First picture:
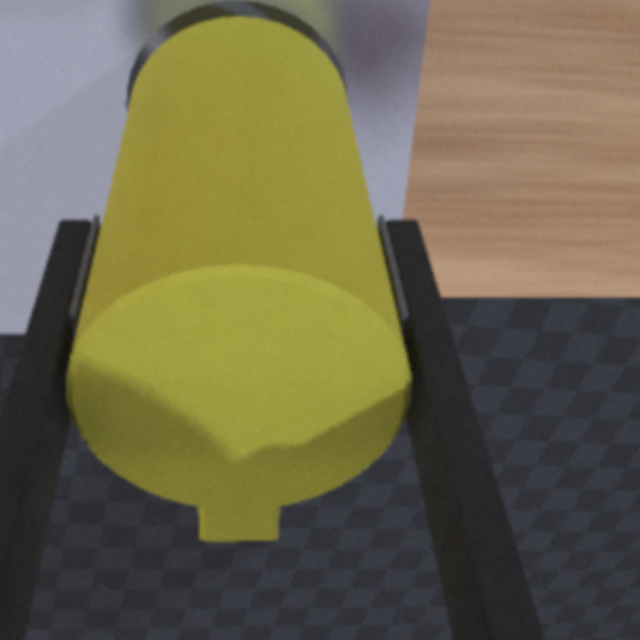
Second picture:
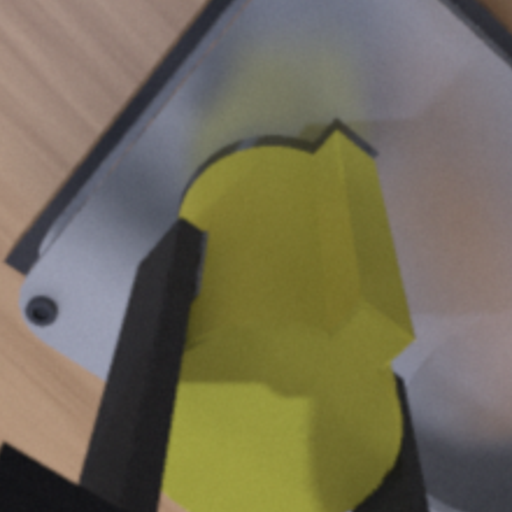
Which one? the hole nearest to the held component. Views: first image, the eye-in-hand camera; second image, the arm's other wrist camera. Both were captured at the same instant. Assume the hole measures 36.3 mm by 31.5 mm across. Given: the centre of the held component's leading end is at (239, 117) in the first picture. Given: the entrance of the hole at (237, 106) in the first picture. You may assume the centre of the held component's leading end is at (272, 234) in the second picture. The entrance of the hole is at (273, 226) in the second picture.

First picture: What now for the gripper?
It's lined up and straight, so push it straight in.
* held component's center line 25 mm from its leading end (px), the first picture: (239, 222)
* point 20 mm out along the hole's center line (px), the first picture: (236, 182)
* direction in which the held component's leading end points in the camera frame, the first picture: [-0.01, -0.54, 0.84]
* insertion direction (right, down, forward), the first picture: [-0.01, -0.54, 0.84]
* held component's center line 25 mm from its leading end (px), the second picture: (270, 313)
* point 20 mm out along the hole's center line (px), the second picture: (272, 286)
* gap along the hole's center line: 3.2 mm
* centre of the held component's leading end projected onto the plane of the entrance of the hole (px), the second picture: (272, 225)
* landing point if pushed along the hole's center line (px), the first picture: (239, 106)
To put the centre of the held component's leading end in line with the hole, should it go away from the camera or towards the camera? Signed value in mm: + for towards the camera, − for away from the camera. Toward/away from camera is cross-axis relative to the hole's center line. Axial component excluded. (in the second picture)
-0.2
